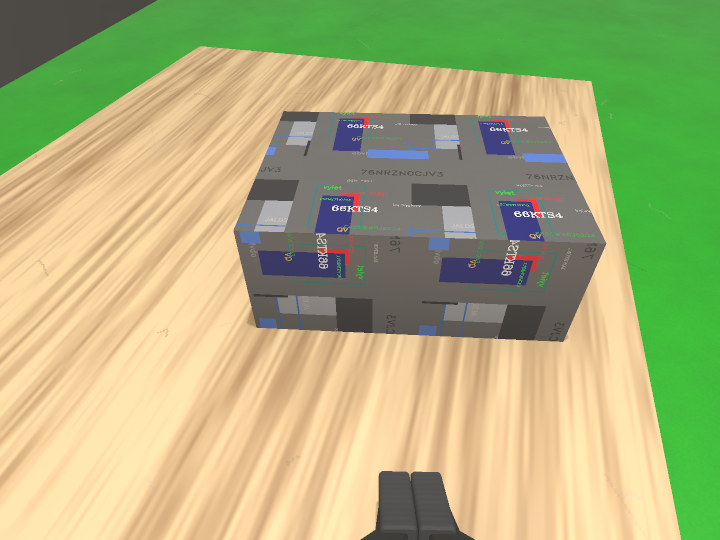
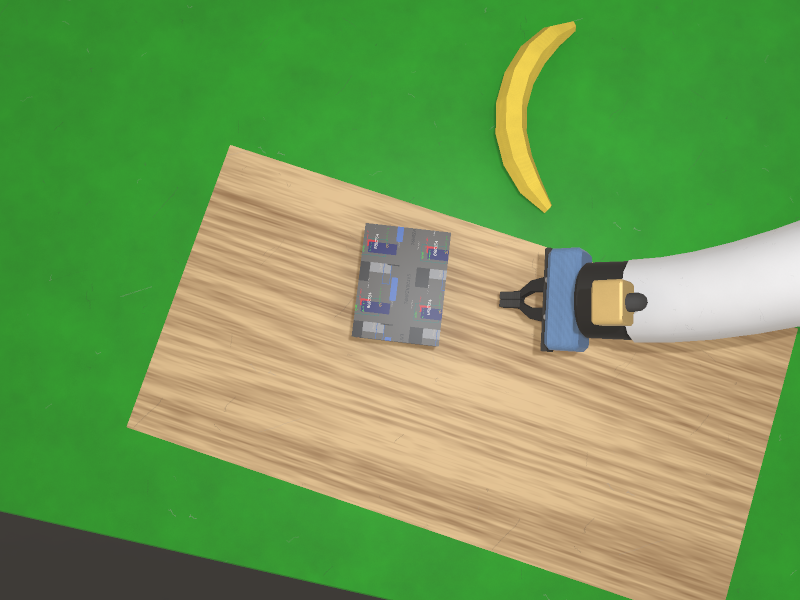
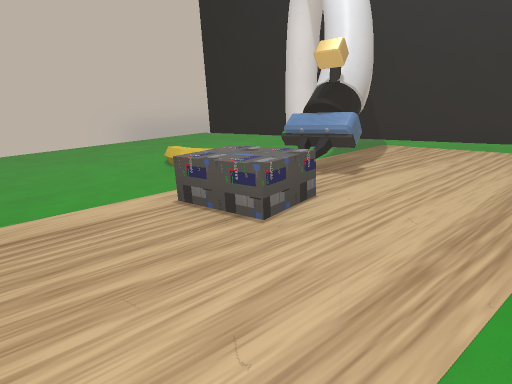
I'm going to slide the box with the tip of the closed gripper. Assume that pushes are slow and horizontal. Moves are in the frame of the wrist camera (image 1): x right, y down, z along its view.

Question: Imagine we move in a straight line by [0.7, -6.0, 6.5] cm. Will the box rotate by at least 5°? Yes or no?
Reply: No
